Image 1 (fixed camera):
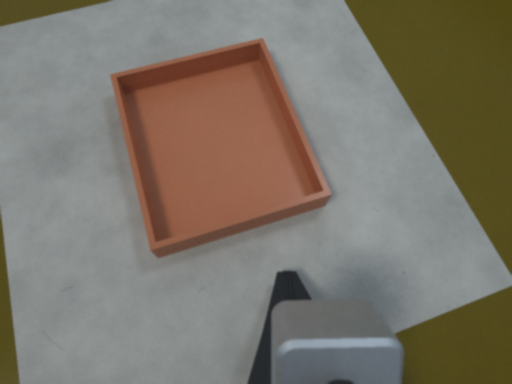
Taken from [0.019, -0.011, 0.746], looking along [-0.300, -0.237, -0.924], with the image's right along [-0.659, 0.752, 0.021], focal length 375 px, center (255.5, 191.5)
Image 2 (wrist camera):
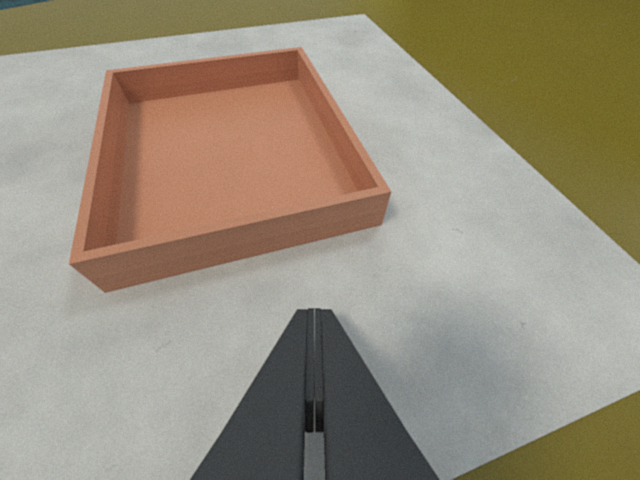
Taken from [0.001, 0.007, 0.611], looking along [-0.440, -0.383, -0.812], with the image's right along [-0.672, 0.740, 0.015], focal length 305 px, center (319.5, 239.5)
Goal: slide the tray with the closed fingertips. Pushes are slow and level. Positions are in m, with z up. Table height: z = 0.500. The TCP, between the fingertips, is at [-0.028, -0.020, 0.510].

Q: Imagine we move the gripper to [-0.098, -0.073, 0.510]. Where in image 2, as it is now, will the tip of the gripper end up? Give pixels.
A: [332, 154]

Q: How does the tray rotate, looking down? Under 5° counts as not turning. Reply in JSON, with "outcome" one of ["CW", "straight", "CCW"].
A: {"outcome": "CCW"}
